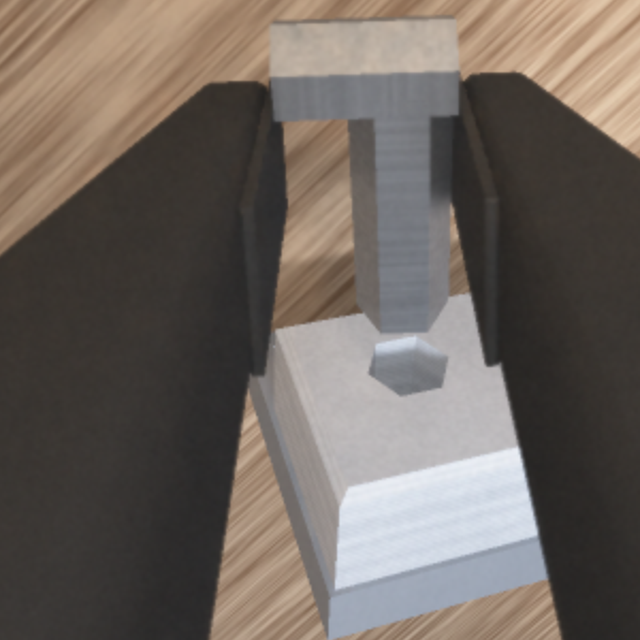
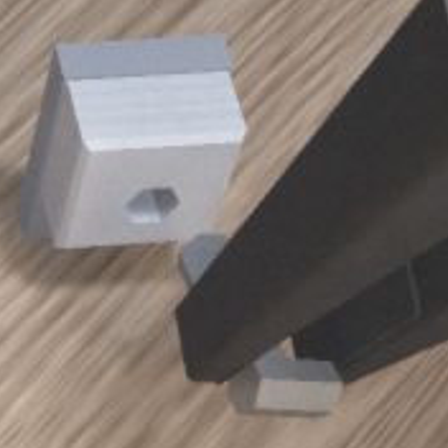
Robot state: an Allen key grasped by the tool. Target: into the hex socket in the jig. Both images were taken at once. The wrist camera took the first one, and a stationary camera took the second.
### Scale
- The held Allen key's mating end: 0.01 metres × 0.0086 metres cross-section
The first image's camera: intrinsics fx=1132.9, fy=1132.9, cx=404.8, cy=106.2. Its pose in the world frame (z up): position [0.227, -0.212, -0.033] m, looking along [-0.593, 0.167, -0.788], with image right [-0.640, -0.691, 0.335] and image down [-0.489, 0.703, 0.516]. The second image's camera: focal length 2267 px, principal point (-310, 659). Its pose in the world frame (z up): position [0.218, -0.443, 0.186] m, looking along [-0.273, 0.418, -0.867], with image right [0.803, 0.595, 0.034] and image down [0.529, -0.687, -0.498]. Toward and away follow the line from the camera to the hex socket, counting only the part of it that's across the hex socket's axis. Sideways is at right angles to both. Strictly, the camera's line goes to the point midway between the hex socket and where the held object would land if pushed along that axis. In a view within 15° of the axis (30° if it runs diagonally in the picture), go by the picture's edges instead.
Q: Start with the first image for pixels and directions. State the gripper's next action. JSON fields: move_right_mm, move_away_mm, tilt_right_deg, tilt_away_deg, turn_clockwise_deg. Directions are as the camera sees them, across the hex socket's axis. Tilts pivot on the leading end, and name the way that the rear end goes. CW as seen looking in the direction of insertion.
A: {"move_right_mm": 1.3, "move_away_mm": 7.1, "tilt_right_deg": 4, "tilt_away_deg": 7, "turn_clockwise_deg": -17}
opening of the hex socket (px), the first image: (408, 365)
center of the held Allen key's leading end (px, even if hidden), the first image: (402, 305)
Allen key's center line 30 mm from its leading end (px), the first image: (400, 87)
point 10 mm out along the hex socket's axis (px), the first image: (414, 302)
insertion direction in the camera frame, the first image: [-0.07, 0.85, 0.53]
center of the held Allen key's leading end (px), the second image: (200, 249)
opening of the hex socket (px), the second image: (151, 205)
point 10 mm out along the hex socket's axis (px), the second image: (163, 248)
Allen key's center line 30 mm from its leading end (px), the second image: (263, 376)
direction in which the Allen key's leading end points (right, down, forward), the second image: [-0.22, -0.80, 0.55]
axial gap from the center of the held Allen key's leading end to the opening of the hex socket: 15.7 mm
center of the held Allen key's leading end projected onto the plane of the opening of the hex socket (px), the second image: (181, 181)
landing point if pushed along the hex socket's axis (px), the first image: (393, 408)

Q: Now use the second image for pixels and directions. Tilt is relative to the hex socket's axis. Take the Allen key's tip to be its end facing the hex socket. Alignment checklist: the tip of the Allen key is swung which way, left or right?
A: left

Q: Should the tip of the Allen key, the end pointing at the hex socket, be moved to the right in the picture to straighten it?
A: Yes
